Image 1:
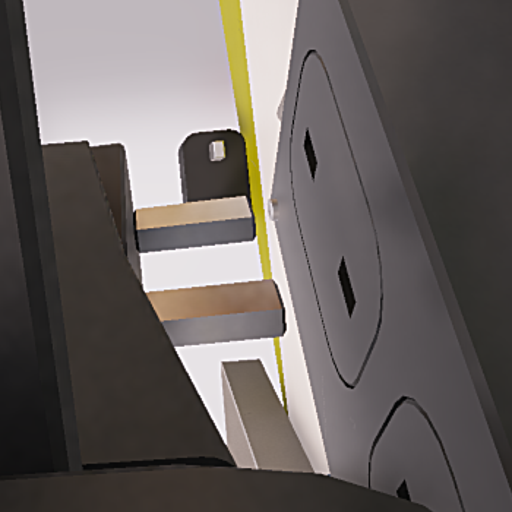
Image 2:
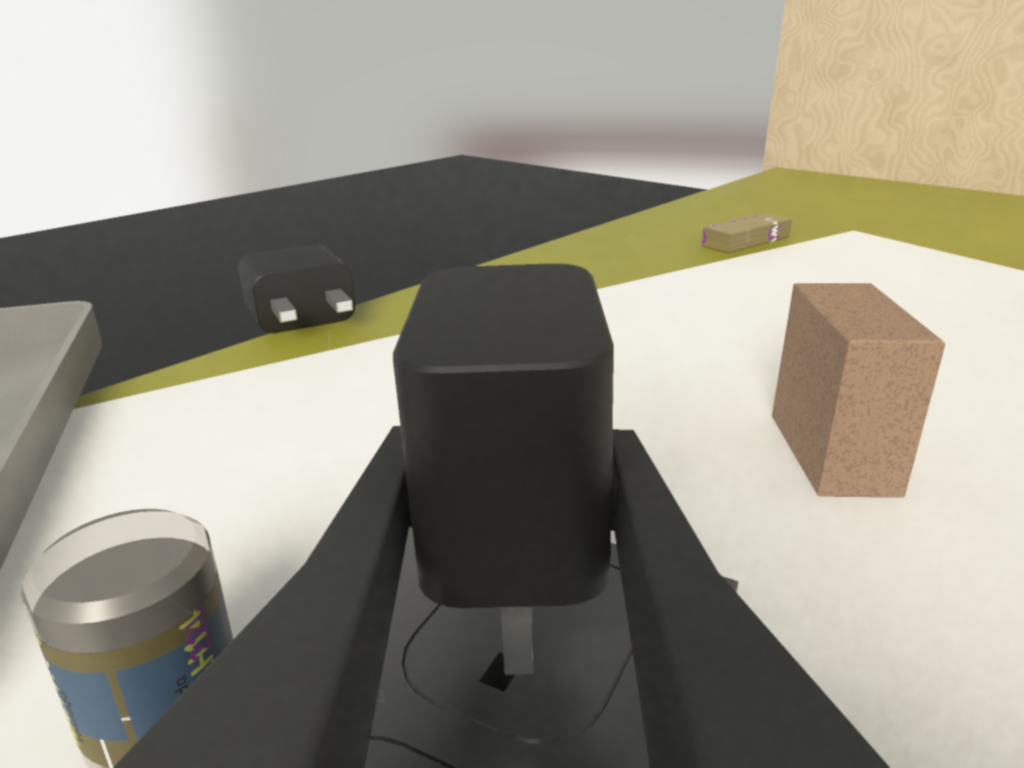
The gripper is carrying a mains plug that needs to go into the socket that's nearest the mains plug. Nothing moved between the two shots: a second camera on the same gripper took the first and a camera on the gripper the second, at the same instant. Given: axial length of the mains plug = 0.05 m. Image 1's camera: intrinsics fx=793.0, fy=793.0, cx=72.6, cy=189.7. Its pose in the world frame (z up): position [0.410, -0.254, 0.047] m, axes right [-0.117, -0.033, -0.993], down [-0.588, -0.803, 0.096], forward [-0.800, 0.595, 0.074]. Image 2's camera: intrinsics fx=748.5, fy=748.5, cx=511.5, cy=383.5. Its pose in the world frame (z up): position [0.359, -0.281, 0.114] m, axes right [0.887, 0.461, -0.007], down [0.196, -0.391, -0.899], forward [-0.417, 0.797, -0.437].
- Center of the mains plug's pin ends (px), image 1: x=266, y=258
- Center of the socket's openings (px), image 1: x=327, y=216
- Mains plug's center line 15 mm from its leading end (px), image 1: x=152, y=270
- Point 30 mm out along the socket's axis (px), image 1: x=108, y=236
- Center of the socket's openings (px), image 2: x=532, y=626
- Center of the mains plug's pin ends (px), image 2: x=519, y=607
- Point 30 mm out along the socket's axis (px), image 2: x=533, y=477
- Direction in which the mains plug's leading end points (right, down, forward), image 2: [0.04, 0.91, 0.42]
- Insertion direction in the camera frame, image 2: [0.01, 0.90, 0.44]
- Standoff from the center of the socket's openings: 9.4 mm
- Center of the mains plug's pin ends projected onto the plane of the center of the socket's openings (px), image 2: x=519, y=651
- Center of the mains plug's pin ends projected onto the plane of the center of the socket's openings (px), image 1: x=338, y=251
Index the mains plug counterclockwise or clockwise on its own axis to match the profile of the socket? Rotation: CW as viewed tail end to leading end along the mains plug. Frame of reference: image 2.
Clockwise
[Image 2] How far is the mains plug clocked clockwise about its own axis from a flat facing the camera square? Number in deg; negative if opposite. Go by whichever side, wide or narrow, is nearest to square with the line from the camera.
2
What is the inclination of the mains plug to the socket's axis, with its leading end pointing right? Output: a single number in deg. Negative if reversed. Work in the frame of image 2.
2
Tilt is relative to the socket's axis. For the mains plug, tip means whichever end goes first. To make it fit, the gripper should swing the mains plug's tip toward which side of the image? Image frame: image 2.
Left
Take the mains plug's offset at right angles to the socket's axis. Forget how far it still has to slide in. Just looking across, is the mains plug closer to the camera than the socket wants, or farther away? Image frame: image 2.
closer
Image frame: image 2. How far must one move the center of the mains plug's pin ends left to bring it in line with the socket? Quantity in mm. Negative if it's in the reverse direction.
-2.1
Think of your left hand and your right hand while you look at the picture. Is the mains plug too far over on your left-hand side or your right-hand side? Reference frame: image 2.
It's too far over on the left-hand side.
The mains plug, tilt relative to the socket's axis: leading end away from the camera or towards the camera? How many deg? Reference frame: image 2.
Towards, 1 deg
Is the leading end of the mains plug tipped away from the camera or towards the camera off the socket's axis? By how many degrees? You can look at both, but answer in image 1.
Towards, 2 deg
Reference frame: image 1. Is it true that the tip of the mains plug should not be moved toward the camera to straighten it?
Yes
